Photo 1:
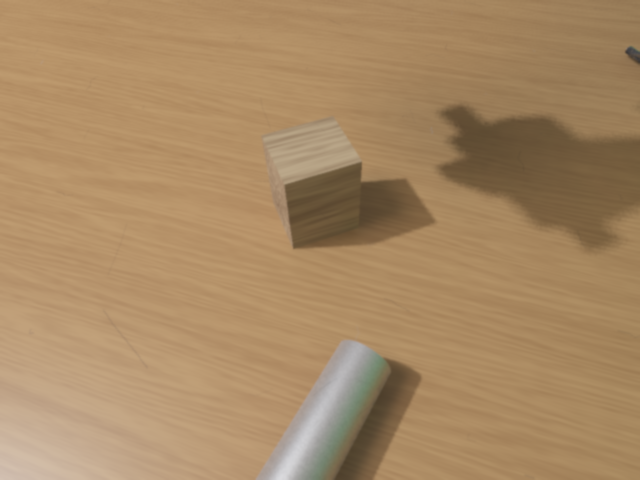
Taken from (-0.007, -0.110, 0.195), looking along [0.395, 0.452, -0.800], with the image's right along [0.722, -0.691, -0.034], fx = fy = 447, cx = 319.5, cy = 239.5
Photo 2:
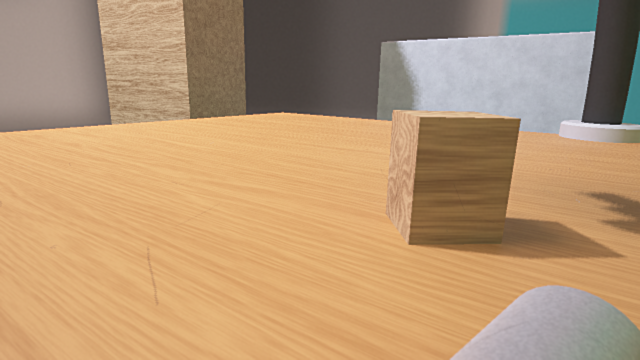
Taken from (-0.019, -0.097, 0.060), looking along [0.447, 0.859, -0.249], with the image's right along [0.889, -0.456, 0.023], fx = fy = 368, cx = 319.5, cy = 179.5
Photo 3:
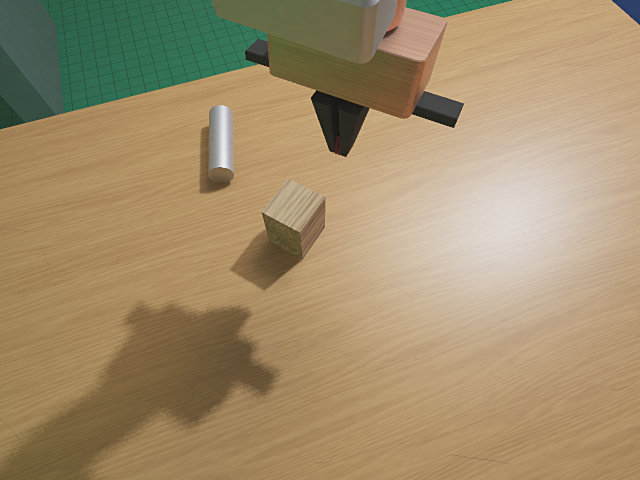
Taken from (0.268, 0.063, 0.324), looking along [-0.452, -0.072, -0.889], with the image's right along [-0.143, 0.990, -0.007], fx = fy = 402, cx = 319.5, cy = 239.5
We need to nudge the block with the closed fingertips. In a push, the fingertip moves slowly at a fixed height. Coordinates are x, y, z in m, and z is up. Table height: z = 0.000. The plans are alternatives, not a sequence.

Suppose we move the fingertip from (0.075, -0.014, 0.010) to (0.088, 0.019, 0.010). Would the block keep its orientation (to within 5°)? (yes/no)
no

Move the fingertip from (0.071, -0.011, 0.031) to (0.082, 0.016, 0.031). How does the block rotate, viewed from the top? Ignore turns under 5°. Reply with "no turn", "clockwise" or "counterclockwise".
clockwise

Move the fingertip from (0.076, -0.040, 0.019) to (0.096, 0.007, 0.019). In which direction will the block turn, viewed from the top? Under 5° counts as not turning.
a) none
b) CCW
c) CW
a

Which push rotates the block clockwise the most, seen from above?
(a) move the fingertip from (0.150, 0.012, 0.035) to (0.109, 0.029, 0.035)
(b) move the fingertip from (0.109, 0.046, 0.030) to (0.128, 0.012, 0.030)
(b)
